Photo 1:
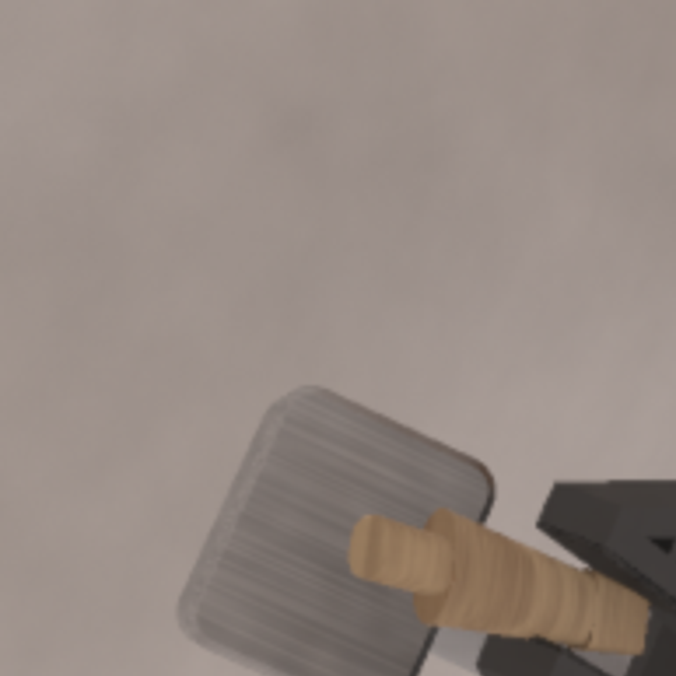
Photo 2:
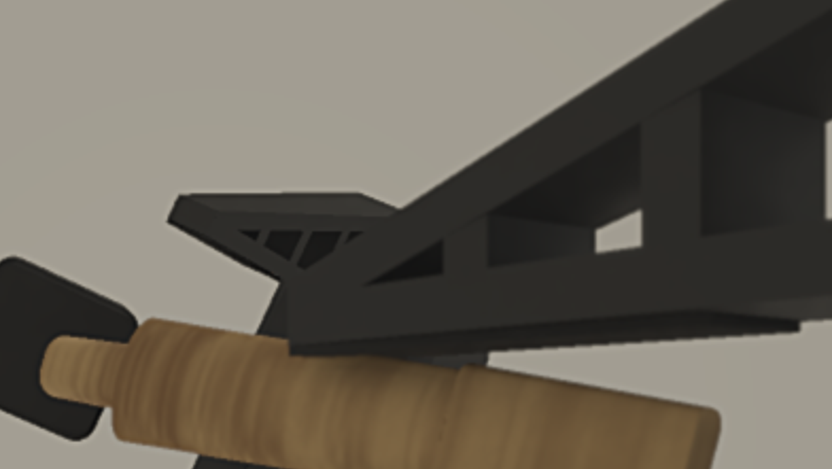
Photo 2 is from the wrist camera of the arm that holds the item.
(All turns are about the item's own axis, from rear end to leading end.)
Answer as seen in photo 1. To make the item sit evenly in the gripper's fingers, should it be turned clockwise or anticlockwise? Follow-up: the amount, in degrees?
clockwise, 14 deg

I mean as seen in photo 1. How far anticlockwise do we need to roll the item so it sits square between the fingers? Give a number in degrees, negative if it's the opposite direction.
-14

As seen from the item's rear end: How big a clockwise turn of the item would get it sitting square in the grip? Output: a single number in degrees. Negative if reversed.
-14

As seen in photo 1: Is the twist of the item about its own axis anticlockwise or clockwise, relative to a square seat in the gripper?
anticlockwise
